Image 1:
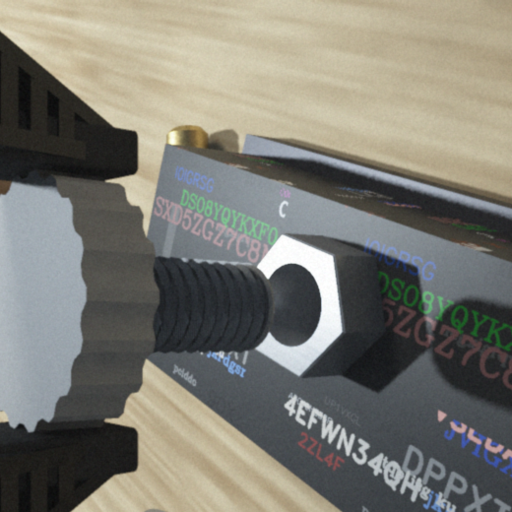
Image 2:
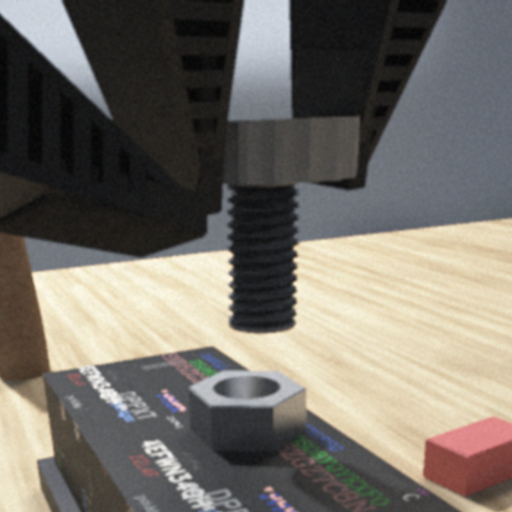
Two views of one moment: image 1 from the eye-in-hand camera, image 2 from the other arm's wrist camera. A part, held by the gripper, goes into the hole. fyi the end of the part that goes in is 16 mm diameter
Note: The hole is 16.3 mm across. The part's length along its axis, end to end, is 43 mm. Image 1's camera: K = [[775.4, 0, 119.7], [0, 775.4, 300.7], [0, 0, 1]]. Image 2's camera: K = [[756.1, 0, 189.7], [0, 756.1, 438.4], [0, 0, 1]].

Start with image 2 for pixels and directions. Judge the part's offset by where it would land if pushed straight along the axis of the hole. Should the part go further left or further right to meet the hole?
left
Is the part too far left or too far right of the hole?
right
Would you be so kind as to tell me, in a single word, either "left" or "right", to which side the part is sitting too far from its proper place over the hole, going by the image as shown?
right
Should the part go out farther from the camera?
Yes
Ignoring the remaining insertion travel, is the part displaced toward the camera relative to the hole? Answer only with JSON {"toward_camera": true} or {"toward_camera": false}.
{"toward_camera": true}
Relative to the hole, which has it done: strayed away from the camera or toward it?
toward
